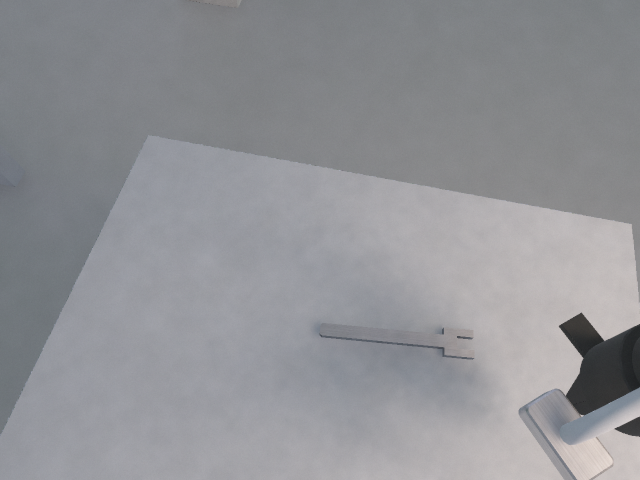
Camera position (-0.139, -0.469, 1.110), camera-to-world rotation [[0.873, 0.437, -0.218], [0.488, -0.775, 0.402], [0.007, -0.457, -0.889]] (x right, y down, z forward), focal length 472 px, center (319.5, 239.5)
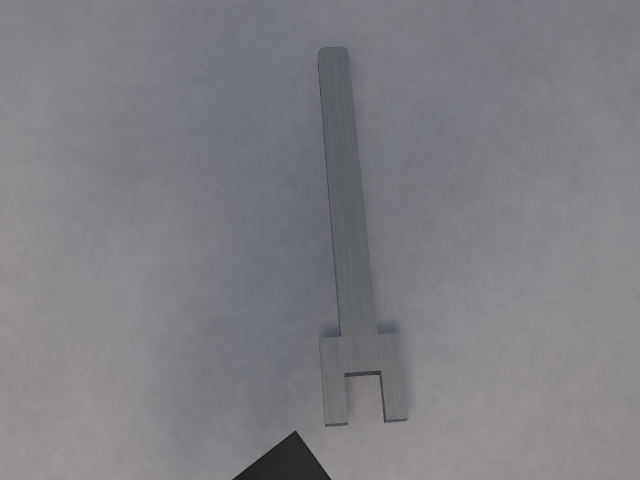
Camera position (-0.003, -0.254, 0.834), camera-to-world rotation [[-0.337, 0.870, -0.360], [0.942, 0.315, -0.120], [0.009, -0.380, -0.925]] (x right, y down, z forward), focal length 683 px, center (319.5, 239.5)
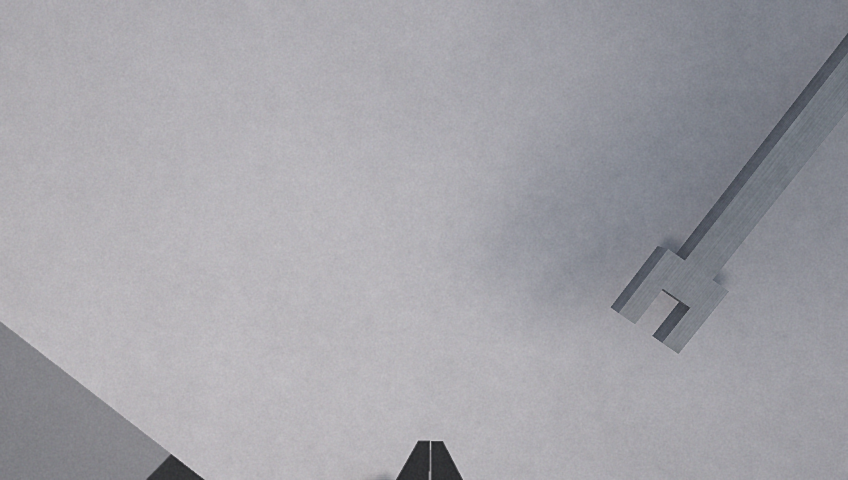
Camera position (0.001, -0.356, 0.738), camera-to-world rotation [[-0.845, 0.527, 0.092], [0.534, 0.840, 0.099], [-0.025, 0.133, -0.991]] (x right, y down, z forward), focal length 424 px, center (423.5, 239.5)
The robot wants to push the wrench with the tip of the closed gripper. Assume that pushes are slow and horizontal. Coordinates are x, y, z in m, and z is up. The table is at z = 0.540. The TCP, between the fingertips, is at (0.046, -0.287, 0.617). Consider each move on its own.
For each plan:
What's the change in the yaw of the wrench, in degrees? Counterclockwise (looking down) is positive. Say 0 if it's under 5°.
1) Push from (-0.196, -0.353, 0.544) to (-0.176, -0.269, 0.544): -26
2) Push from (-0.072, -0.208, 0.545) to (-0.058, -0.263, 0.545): -16
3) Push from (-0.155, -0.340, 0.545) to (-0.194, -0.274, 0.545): -24
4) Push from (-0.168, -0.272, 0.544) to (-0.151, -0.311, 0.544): 19
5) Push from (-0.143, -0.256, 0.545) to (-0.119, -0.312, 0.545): 28
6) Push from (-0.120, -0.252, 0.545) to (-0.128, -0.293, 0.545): 0
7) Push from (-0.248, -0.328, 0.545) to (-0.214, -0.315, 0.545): 0
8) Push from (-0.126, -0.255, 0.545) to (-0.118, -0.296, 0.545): -13
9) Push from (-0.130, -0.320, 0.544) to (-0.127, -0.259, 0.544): -18
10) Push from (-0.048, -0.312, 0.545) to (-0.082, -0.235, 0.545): 25
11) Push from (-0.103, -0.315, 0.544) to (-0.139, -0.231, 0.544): 33
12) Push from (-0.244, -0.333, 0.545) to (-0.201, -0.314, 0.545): 0
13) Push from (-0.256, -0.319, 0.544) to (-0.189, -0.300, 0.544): 0
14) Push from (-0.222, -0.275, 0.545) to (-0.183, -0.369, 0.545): 29
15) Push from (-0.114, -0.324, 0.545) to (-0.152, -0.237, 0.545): -38
